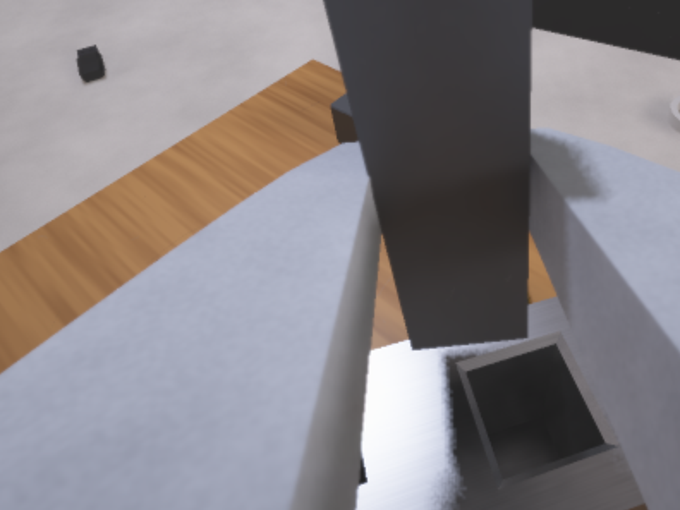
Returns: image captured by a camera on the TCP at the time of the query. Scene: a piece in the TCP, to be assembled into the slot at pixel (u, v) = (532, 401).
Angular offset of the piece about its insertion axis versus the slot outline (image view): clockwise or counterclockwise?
clockwise
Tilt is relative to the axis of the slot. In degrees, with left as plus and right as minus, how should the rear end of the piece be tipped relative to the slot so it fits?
-3°
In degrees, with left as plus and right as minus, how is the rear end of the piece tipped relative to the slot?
+3°
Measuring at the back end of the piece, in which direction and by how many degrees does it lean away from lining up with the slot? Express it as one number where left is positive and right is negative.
+3°
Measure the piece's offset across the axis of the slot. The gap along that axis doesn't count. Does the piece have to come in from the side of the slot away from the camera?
Yes
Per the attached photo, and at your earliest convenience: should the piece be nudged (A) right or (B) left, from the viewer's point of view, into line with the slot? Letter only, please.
A
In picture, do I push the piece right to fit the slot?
Yes
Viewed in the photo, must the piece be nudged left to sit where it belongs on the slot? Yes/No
No
